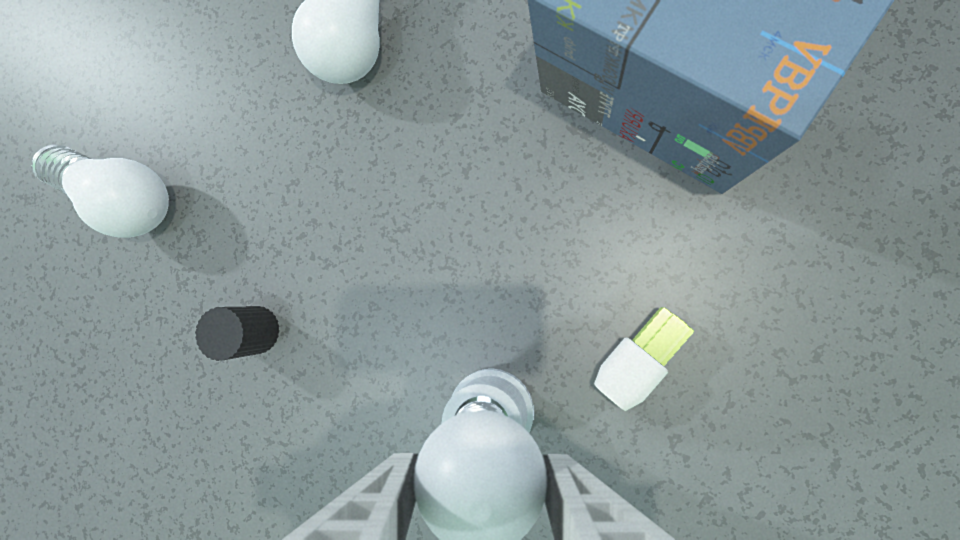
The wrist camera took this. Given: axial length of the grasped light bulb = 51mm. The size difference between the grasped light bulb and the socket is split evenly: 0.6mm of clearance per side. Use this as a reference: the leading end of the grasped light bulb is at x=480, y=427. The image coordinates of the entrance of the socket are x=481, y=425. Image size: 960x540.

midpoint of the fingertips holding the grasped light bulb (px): x=480, y=473
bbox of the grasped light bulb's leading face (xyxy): [455, 401, 505, 452]
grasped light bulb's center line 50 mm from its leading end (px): x=480, y=508
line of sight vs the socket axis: 17.3°
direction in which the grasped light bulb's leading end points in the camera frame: [0.00, -0.02, 1.00]
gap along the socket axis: 5.9 mm
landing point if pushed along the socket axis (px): x=484, y=422
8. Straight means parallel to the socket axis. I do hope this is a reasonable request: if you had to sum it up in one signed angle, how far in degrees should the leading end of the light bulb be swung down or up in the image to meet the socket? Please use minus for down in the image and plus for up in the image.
-4.3°
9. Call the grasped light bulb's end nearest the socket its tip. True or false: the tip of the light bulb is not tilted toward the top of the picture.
False
